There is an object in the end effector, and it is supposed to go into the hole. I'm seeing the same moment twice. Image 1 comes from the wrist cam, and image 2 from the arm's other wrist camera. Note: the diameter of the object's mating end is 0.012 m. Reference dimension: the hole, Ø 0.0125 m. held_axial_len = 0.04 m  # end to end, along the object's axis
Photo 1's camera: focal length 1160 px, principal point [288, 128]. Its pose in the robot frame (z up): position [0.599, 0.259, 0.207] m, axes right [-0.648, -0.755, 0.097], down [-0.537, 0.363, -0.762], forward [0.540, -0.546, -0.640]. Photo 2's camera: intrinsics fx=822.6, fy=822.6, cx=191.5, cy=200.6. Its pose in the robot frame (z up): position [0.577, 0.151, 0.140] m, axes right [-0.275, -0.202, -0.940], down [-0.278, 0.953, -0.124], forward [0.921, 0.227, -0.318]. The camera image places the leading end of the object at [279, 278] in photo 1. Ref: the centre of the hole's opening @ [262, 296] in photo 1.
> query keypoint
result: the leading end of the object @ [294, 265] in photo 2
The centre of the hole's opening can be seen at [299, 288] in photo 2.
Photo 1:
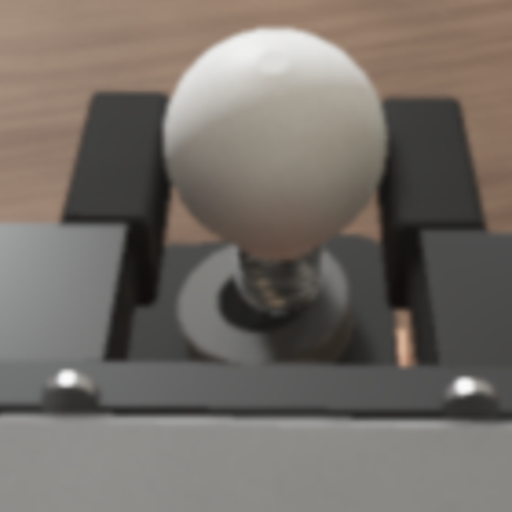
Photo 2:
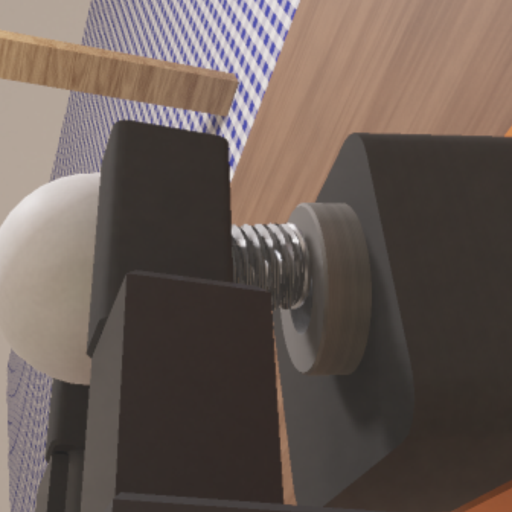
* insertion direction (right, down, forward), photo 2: [0.99, 0.01, 0.14]
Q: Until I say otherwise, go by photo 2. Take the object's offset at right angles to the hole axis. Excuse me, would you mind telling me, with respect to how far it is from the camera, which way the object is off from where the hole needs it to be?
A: Too near the camera
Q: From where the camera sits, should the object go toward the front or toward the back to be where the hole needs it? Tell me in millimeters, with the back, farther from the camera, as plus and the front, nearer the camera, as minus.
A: +1.1 mm
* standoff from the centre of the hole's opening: 1.0 mm
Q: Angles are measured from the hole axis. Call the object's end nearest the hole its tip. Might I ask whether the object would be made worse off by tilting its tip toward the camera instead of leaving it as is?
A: No
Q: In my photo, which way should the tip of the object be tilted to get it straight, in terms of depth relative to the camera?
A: Toward the camera
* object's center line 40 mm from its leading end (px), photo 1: [272, 64]
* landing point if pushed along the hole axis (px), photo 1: [280, 283]
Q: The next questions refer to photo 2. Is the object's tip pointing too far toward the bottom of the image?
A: No
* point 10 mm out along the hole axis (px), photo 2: [227, 288]
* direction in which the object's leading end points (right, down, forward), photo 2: [0.96, -0.03, 0.29]
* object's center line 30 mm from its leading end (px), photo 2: [73, 278]
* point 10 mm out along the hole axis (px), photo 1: [252, 244]
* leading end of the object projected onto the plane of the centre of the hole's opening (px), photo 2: [301, 265]
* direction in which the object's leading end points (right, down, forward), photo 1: [0.01, 0.69, 0.73]
